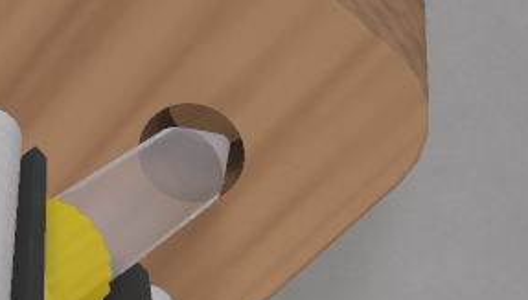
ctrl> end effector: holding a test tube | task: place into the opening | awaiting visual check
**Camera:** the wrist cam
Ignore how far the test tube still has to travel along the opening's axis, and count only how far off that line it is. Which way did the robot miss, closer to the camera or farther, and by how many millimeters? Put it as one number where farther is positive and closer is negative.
-3.2 mm
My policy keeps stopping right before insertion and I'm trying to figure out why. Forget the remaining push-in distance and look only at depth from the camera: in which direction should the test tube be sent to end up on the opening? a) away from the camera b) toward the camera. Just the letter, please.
a
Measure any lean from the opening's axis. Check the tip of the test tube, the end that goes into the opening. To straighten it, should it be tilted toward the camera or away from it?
Away from it
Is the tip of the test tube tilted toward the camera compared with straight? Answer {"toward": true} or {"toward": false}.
{"toward": true}
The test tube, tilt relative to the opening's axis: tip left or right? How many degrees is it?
right, 18 degrees
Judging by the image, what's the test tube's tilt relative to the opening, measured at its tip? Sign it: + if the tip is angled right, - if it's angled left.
18°
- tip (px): [220, 144]
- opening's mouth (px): [190, 154]
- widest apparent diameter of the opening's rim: 107 px
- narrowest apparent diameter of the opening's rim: 98 px
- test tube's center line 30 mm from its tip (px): [96, 229]
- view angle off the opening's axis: 24 degrees
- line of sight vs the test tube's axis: 34 degrees
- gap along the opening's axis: 0.6 mm
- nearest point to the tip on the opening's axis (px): [190, 155]
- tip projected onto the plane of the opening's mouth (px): [220, 142]
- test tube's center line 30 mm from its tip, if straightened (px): [180, 247]
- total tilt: 19 degrees
